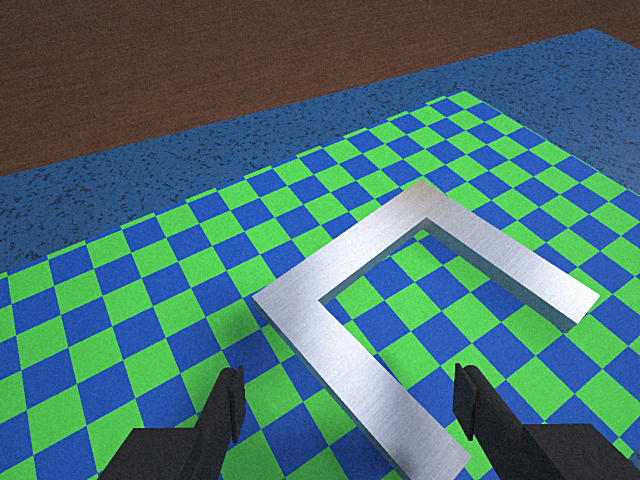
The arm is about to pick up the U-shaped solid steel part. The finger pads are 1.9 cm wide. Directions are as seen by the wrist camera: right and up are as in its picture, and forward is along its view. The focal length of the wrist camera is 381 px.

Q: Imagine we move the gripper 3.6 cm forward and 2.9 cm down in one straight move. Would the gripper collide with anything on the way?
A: No.
